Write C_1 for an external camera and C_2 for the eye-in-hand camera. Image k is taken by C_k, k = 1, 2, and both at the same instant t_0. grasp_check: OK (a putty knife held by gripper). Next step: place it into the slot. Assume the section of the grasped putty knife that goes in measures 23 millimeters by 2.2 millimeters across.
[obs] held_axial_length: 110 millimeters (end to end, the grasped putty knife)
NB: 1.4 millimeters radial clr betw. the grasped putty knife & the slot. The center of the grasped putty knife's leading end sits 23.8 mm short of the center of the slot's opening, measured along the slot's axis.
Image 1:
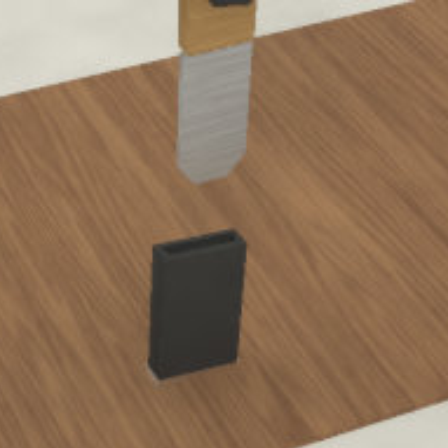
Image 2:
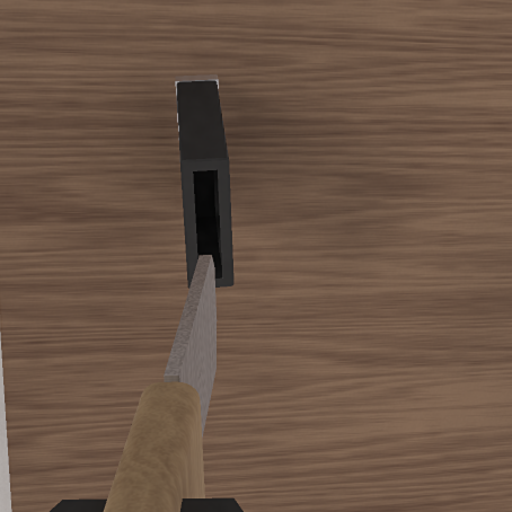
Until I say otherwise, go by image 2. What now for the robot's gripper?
Swing the putty knife's rear end 8.3 deg right and 6.1 deg farther from the camera, pivoting on its tip. Move the putty knife 2.2 mm closer to the camera. Then guide it straight in.
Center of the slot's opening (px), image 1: (200, 243)
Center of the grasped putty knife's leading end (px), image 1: (210, 179)
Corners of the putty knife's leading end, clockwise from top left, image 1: (194, 182), (225, 173), (227, 175), (195, 184)
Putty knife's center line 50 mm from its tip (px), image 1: (216, 45)
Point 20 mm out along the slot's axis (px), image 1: (203, 190)
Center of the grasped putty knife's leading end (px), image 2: (212, 293)
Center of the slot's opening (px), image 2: (208, 226)
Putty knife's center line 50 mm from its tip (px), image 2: (175, 445)
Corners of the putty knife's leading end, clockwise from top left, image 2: (208, 266), (214, 266), (216, 320), (211, 320)
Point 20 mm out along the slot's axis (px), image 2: (212, 273)
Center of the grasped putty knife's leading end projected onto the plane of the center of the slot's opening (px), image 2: (207, 235)
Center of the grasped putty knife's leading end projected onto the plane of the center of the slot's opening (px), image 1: (206, 242)
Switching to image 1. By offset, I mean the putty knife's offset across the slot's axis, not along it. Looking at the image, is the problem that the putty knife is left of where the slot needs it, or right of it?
It's right of it.
